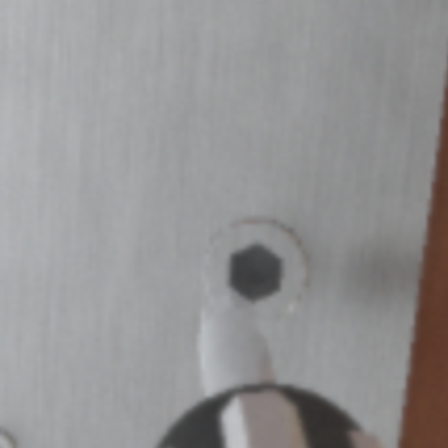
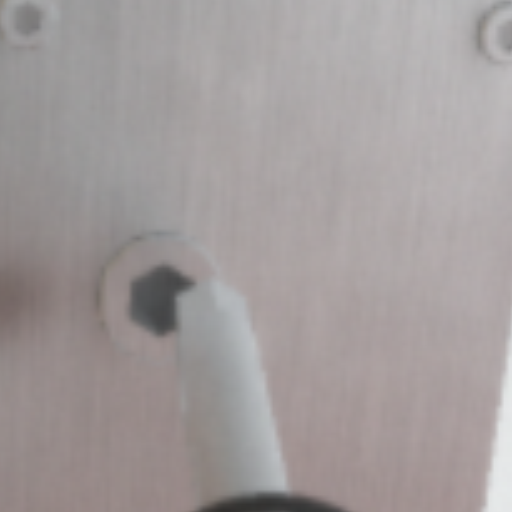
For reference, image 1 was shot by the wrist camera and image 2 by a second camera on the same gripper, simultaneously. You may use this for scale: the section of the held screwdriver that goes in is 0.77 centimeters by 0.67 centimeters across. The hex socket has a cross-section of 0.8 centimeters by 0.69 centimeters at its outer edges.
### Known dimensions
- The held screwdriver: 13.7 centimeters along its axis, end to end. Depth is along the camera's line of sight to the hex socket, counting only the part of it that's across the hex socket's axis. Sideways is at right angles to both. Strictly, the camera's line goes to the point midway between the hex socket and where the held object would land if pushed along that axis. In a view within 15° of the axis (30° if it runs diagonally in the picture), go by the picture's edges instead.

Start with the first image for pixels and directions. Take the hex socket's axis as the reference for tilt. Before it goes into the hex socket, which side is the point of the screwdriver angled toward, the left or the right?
It's angled toward the left.
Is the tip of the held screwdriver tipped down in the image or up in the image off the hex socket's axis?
Down
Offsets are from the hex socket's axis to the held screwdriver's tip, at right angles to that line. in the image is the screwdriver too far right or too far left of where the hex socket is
too far left
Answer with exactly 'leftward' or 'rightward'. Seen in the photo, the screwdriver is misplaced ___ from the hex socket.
leftward
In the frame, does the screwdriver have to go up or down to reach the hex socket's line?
It has to go up in the frame.
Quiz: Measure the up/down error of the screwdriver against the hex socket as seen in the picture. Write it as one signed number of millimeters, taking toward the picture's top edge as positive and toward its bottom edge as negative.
-2.6 mm
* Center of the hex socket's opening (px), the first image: [255, 273]
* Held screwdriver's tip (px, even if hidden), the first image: [227, 322]
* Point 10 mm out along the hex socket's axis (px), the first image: [250, 292]
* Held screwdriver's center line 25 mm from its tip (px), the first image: [237, 374]
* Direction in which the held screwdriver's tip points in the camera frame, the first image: [0.03, -0.39, 0.92]
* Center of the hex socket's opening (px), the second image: [162, 300]
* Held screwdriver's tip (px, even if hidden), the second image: [209, 314]
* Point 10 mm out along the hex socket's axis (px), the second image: [177, 328]
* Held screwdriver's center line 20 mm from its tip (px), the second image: [221, 385]
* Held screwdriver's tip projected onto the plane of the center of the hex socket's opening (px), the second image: [185, 274]
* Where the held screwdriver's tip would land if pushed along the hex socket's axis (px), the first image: [235, 292]
